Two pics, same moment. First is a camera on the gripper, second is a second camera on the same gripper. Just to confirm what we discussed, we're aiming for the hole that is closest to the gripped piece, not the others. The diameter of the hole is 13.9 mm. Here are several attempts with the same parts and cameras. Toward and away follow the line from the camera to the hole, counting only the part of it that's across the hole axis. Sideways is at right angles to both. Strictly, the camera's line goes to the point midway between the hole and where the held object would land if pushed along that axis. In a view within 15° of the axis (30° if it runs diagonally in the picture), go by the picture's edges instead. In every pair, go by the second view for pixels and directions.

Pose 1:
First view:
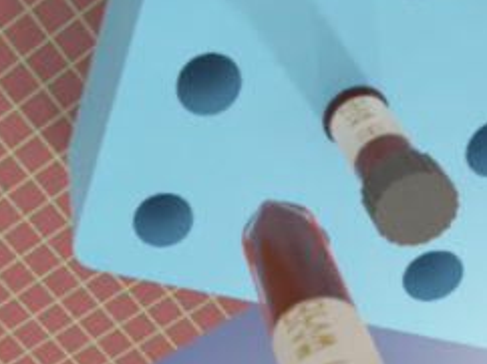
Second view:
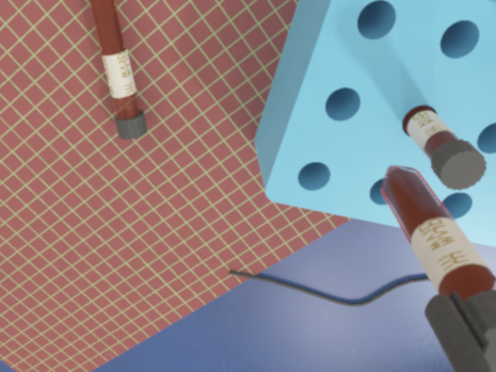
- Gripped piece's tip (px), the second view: [391, 169]
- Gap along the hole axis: 60.9 mm

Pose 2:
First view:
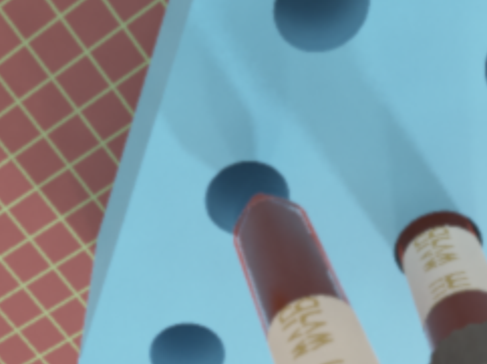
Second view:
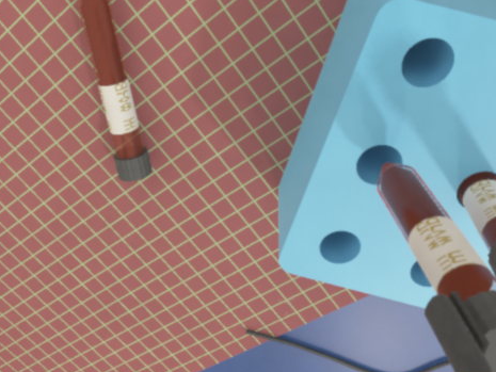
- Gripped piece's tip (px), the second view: [387, 167]
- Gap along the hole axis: 2.7 mm

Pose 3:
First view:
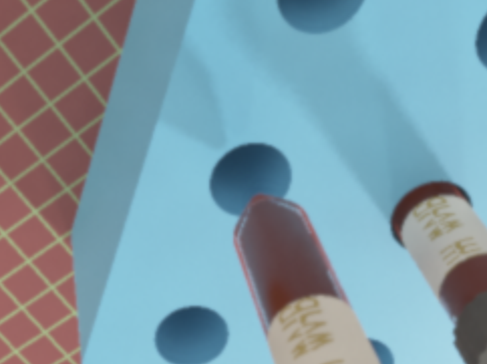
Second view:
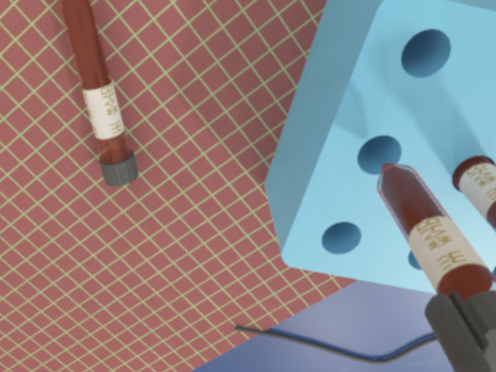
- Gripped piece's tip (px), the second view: [387, 167]
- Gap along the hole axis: 8.3 mm

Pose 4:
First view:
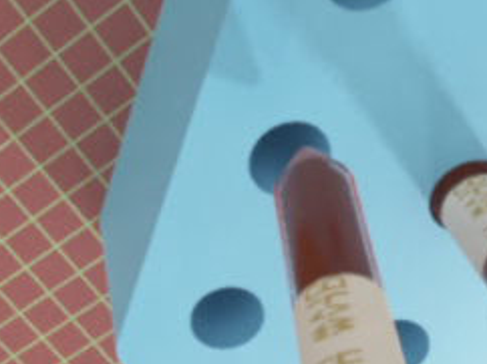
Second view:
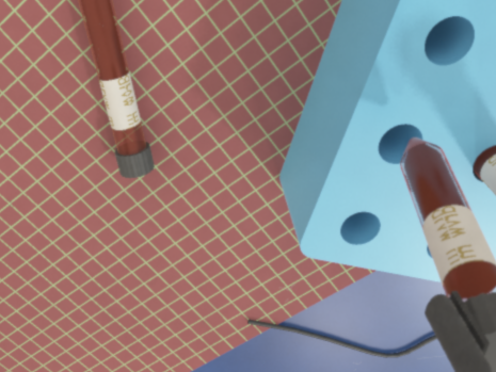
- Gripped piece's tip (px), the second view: [414, 141]
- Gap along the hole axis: 10.5 mm

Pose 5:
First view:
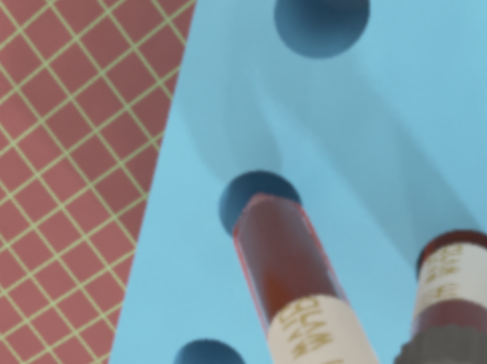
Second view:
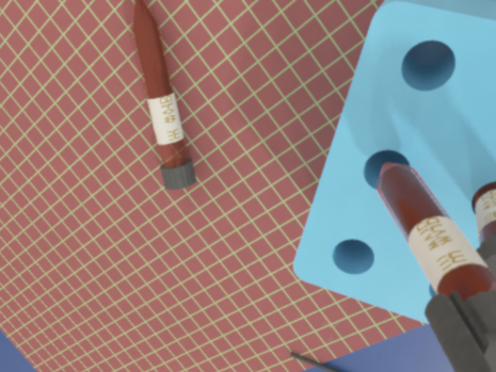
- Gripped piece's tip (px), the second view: [387, 167]
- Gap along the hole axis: 0.7 mm
